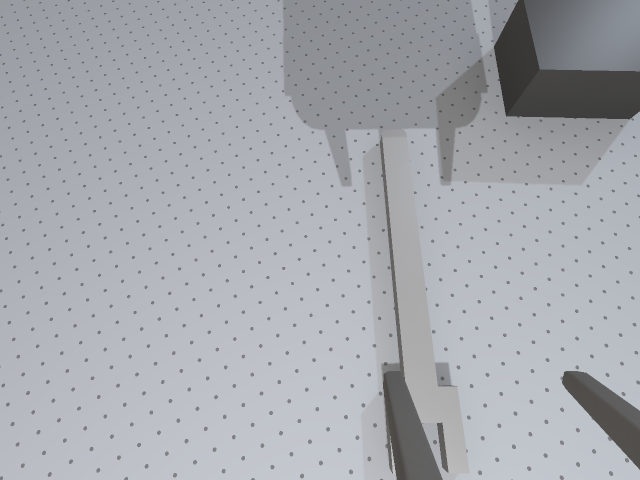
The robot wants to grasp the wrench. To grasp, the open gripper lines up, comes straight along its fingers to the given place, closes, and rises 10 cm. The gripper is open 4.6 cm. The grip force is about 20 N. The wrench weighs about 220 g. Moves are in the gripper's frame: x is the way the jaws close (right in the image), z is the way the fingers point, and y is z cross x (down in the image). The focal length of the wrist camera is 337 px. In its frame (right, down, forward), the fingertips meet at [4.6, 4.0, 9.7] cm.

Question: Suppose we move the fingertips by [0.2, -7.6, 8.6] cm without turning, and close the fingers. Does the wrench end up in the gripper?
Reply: No.
